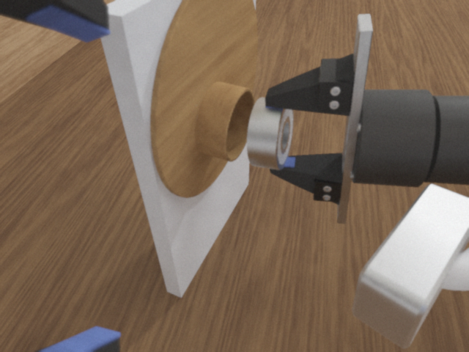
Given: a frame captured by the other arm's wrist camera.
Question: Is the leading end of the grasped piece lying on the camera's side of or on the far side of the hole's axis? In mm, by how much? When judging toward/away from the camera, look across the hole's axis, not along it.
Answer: 1.6 mm to the camera's side

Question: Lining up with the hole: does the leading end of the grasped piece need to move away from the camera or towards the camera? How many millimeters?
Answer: 1.6 mm away

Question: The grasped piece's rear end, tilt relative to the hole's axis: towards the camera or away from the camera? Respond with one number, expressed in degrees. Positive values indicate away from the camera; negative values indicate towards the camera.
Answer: -2

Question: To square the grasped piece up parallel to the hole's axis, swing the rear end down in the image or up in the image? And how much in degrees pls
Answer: 8 degrees down

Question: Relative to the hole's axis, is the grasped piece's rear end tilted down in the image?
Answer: No
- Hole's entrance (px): [241, 126]
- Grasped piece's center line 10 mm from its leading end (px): [273, 133]
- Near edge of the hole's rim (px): [229, 123]
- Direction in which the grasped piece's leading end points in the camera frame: [-0.93, -0.15, 0.34]
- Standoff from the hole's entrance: 13.1 mm
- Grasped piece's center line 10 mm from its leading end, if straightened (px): [273, 136]
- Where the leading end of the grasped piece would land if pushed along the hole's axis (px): [239, 127]
